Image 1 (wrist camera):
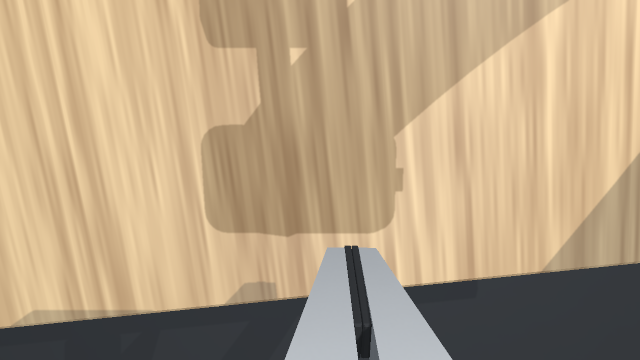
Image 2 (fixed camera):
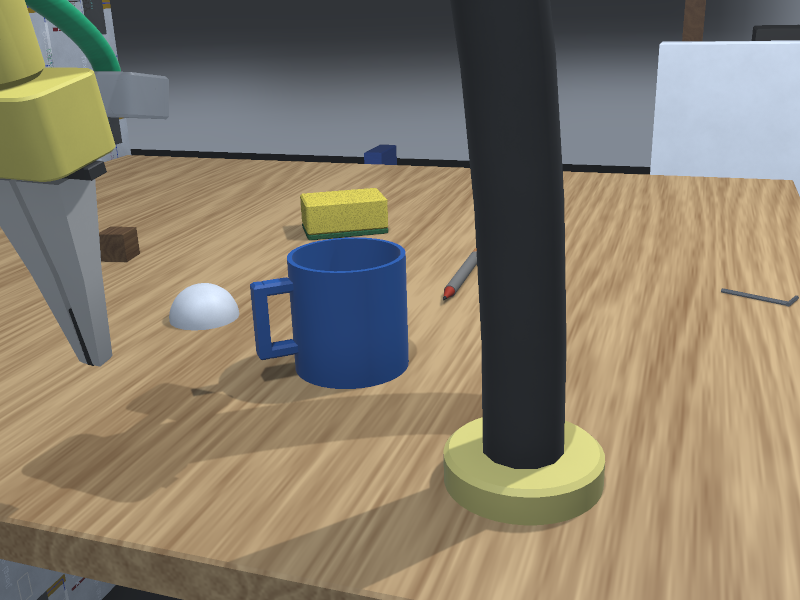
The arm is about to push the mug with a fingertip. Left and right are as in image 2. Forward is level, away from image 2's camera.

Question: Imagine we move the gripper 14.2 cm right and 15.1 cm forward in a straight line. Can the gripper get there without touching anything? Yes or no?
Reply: No
